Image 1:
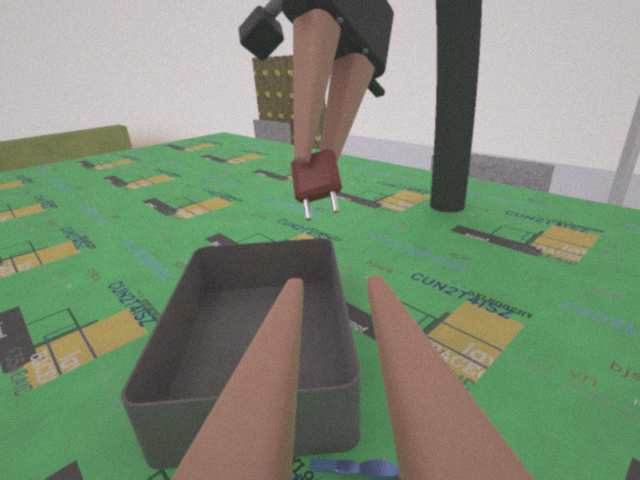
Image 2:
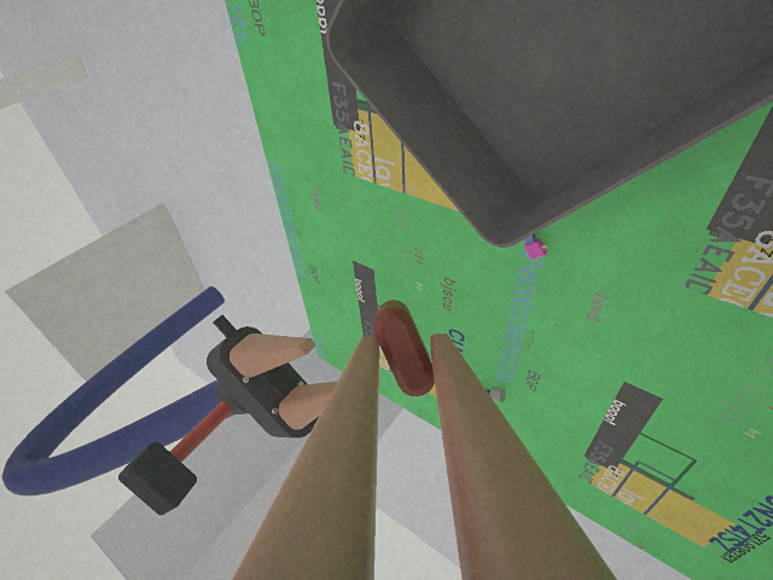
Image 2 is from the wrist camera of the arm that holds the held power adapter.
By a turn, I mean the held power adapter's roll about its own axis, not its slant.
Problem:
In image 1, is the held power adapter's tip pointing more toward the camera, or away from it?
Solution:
Toward
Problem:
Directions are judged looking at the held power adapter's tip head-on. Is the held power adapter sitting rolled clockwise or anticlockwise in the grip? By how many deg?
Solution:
22° clockwise
